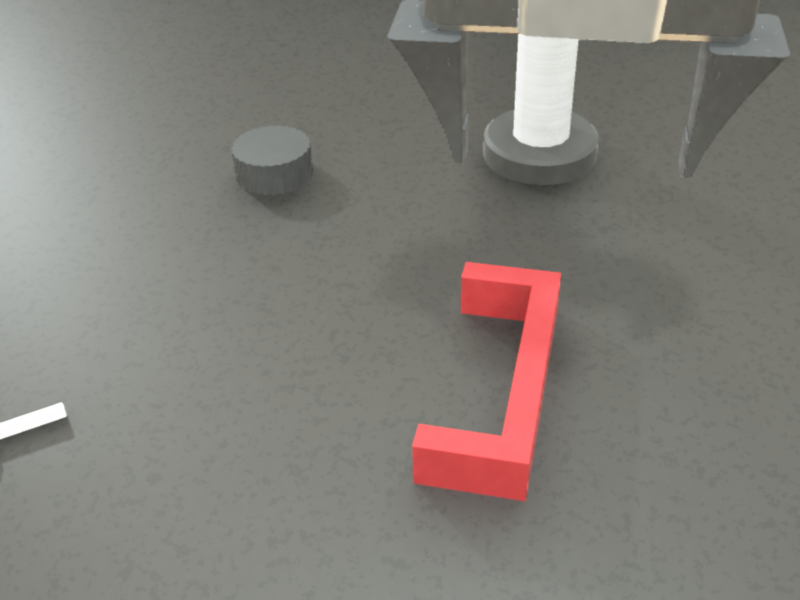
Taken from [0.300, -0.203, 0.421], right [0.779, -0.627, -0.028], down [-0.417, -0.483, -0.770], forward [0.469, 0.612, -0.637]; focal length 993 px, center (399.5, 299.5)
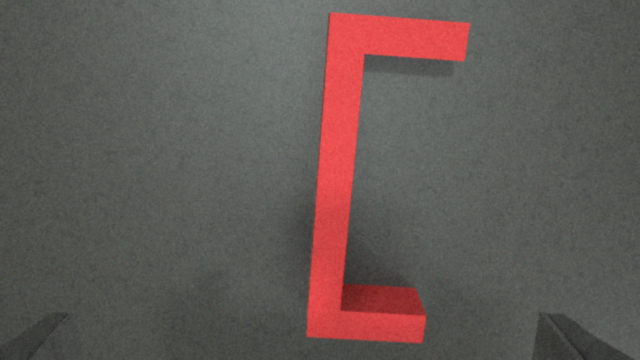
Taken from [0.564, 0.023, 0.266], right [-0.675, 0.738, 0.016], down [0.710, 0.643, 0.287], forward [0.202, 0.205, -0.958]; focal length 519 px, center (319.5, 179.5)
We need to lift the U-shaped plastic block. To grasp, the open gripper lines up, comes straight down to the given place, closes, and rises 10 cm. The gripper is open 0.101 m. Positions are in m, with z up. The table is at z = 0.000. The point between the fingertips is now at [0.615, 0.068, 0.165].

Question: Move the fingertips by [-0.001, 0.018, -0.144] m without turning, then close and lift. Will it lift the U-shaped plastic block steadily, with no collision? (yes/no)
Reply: yes
